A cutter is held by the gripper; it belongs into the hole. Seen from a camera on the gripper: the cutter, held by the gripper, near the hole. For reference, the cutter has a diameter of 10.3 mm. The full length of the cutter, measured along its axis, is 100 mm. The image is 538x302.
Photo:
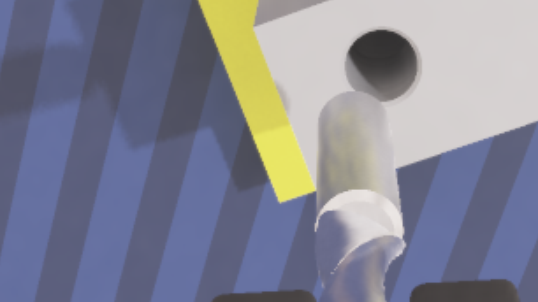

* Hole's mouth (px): x=381, y=67
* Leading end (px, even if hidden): x=353, y=124
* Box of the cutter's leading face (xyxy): [324, 96, 382, 152]
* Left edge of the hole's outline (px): x=344, y=69
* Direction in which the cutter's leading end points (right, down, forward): [-0.02, -0.46, 0.89]
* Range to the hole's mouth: 24.0 cm
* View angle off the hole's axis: 16°
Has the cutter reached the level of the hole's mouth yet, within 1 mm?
No
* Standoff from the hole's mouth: 21 mm
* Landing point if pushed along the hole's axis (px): x=353, y=82
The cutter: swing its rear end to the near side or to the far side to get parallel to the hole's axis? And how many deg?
Far side, 2°
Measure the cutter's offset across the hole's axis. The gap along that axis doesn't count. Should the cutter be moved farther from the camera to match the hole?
No
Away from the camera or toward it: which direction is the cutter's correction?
Toward the camera.
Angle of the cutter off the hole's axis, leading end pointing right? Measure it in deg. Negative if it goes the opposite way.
-1
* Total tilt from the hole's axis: 2°
